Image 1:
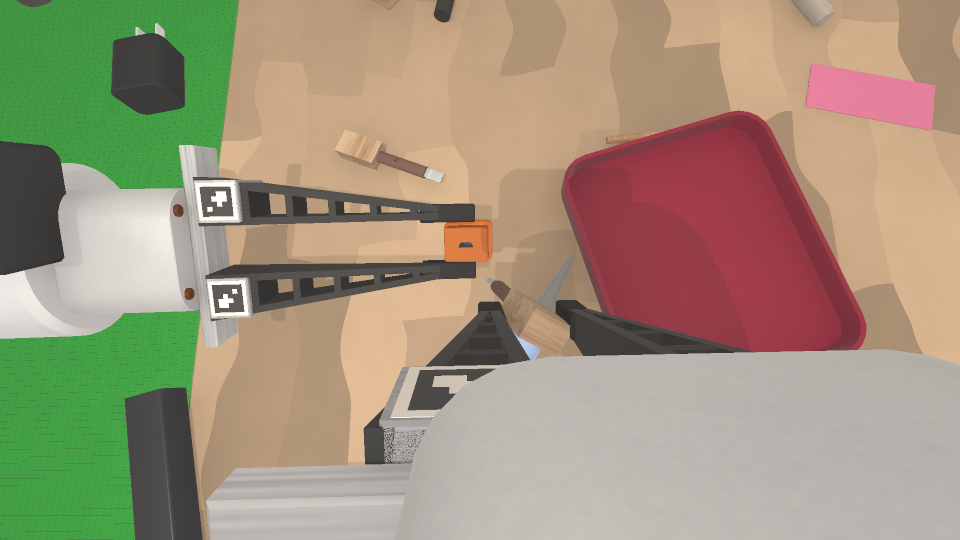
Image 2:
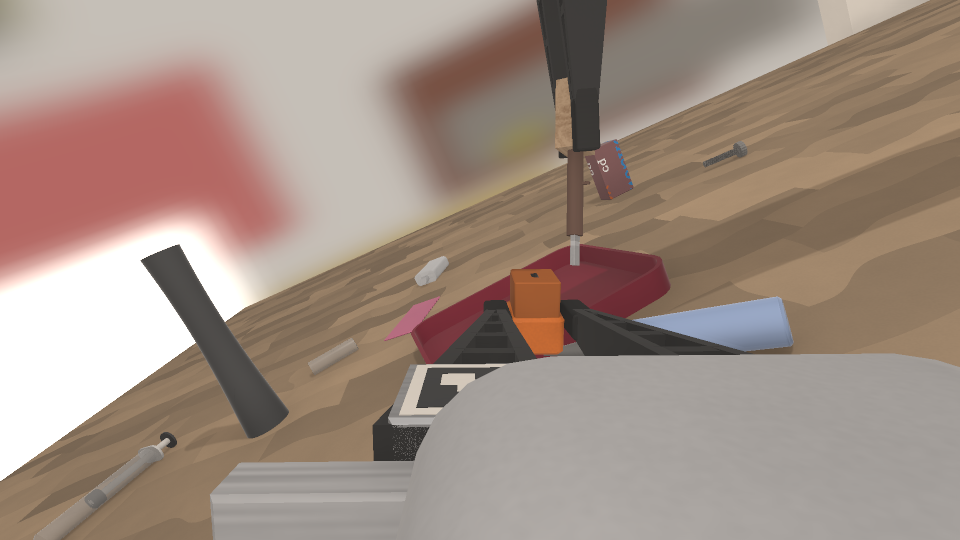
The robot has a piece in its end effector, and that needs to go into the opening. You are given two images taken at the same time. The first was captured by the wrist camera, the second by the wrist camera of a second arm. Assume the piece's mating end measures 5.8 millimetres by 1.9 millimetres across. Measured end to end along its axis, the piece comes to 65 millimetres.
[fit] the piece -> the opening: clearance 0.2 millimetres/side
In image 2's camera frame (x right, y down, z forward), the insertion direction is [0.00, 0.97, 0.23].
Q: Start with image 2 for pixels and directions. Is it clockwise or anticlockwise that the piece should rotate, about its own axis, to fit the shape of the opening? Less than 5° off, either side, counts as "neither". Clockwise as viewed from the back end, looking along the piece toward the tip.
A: Anticlockwise
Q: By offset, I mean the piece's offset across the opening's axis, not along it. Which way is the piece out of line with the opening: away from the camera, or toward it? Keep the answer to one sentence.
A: It is out of line away from the camera.
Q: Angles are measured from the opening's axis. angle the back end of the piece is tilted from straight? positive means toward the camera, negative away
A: -16°
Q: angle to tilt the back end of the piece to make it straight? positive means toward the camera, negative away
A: +16°
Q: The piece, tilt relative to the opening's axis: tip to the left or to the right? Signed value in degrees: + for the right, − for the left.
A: 1
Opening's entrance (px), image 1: (465, 244)
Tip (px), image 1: (492, 281)
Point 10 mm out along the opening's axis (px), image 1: (463, 248)
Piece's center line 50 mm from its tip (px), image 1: (529, 316)
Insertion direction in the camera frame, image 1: [0.05, -0.18, 0.98]
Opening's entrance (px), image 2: (534, 275)
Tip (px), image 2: (574, 265)
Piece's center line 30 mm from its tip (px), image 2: (575, 181)
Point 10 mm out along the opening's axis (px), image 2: (535, 245)
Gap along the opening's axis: 1 mm
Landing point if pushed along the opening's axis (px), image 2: (574, 267)
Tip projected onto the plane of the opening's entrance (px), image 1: (492, 281)
